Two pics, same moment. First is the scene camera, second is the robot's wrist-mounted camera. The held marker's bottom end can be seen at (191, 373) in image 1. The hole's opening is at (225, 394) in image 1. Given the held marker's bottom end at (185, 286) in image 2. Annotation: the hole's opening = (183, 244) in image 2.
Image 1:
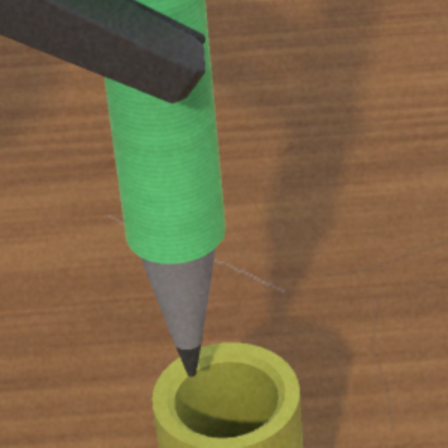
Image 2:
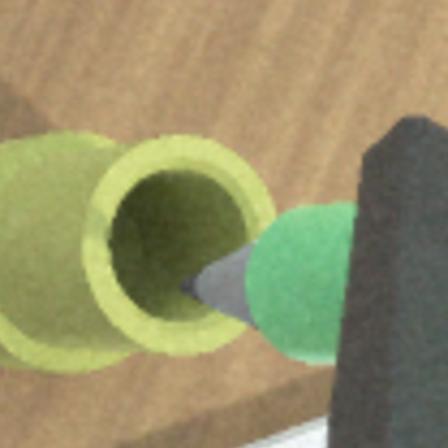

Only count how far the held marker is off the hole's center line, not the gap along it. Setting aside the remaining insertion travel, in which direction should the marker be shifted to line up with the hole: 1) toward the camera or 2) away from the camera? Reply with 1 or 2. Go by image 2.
2
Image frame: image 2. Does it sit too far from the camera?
No.
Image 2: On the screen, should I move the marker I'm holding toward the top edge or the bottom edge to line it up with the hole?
top
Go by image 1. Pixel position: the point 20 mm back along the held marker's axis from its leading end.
(177, 248)
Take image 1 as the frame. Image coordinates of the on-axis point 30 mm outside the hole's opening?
(207, 204)
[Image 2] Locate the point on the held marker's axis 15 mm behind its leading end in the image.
(269, 285)
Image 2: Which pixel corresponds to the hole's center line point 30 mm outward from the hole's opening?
(359, 234)
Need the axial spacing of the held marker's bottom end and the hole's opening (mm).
4
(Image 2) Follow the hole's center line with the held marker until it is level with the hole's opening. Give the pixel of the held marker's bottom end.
(165, 287)
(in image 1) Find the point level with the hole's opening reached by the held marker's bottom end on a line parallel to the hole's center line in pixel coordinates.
(194, 397)
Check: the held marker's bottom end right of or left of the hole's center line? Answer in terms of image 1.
left
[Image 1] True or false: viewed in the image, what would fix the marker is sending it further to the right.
True
